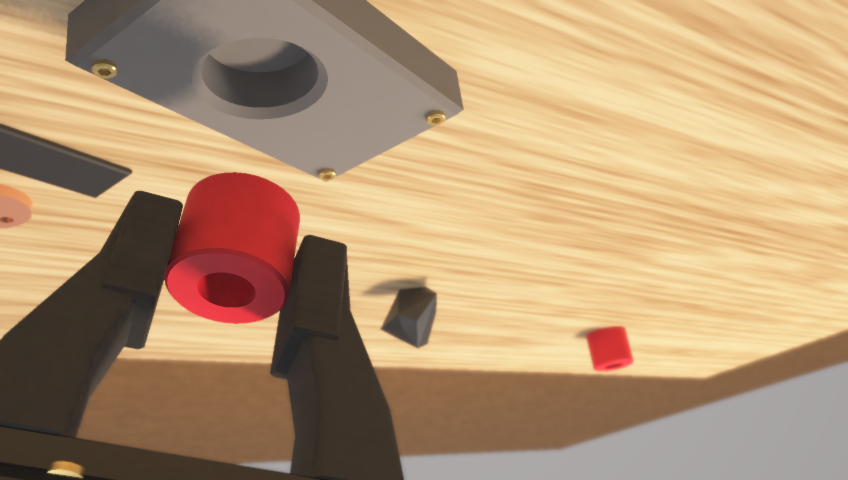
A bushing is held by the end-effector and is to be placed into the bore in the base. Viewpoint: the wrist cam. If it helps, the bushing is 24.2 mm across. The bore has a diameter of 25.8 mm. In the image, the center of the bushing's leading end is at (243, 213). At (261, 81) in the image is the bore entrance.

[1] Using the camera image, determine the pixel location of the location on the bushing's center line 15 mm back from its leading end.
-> (231, 266)
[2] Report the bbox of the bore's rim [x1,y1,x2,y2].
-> [201, 44, 318, 114]
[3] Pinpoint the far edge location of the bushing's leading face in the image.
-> (243, 248)
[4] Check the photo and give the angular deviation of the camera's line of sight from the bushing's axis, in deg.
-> 48°
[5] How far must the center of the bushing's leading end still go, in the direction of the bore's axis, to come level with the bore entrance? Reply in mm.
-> 29 mm
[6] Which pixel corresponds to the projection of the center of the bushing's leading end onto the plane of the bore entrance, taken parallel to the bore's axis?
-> (238, 100)
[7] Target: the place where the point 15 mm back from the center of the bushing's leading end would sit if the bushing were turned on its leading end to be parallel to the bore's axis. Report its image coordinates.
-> (246, 277)
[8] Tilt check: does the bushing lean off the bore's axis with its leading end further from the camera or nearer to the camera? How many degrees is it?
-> Further, 16°
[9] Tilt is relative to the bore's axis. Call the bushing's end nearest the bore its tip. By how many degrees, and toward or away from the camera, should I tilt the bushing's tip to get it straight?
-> 16 degrees, toward the camera.
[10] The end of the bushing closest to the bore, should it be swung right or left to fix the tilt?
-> It should be swung left.
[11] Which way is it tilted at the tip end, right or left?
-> right
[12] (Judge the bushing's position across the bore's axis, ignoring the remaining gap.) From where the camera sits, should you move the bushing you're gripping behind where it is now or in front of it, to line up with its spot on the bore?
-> In front
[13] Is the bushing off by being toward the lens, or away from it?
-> Away from the lens, 7 mm.
